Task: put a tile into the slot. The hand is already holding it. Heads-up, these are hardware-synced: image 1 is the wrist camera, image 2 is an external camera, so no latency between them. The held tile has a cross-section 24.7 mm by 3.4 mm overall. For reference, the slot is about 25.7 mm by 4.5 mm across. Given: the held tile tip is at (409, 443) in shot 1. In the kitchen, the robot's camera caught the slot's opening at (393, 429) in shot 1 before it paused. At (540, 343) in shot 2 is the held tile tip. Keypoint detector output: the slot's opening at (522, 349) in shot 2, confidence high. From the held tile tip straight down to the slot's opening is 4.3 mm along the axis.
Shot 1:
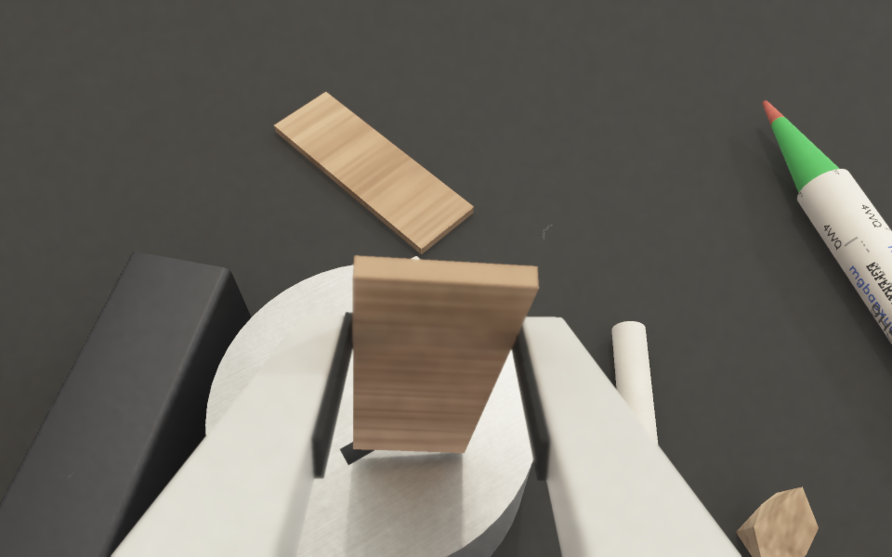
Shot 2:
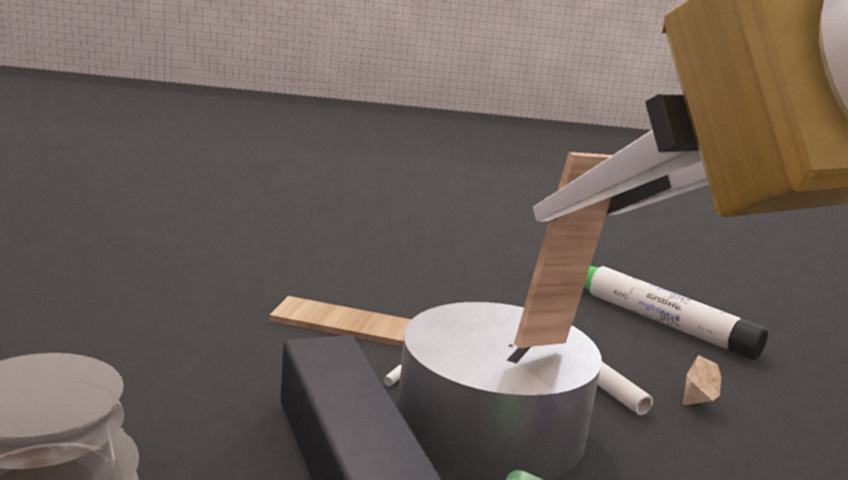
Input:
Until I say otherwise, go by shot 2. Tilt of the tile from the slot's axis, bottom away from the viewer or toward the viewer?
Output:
toward
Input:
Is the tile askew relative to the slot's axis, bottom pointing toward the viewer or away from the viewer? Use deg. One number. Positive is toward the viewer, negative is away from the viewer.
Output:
2
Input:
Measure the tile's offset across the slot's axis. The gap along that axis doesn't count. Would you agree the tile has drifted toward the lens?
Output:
Yes
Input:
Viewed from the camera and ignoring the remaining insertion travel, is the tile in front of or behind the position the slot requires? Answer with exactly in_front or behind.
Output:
in_front
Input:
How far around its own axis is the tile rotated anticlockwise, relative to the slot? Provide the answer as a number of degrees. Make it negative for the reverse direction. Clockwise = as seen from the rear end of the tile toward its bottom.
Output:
-32
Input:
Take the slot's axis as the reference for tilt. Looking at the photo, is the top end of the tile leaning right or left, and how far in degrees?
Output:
Right, 7°
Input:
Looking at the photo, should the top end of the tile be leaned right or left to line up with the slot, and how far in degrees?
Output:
Left, 7°
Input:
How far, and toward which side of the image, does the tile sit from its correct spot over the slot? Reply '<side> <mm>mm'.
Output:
right 6.4mm
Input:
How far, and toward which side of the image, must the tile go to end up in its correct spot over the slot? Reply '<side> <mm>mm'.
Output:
left 6.4mm
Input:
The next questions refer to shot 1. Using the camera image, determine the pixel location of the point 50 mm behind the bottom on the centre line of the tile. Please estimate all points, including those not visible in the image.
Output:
(428, 354)
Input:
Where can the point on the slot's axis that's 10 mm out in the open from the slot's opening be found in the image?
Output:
(390, 412)
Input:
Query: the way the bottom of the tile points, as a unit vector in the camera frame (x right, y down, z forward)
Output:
[-0.11, 0.49, 0.87]
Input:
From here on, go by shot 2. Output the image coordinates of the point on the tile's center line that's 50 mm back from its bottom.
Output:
(575, 226)
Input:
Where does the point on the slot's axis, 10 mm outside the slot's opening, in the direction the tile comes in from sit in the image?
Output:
(526, 326)
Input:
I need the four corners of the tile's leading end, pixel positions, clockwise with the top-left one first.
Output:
(513, 344), (560, 339), (565, 343), (518, 348)
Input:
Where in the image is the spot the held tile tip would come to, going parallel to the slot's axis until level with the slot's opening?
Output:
(538, 353)
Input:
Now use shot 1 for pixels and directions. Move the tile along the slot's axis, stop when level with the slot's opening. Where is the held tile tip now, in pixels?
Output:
(410, 450)
